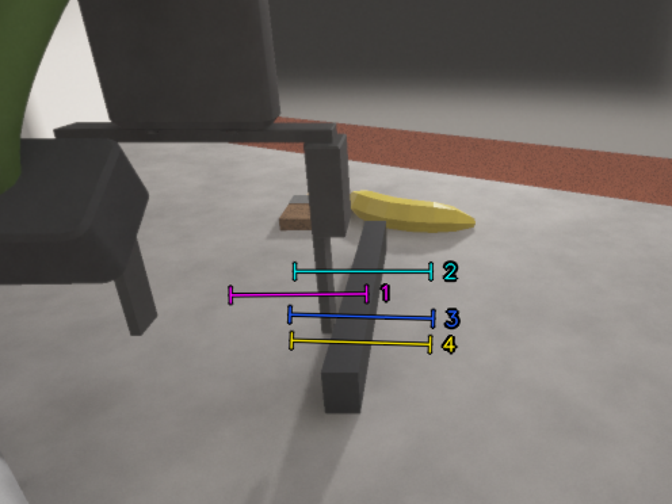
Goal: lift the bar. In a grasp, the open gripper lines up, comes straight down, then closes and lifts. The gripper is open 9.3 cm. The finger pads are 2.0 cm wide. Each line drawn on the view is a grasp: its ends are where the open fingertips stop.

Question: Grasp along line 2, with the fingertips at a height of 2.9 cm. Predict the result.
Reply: The fingers miss it, and close on air.
